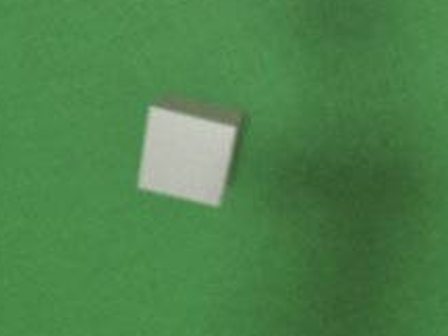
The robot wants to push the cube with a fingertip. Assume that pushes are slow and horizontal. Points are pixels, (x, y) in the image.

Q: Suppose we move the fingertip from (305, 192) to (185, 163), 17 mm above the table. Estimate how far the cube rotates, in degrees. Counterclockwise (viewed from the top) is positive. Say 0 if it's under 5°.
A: -54
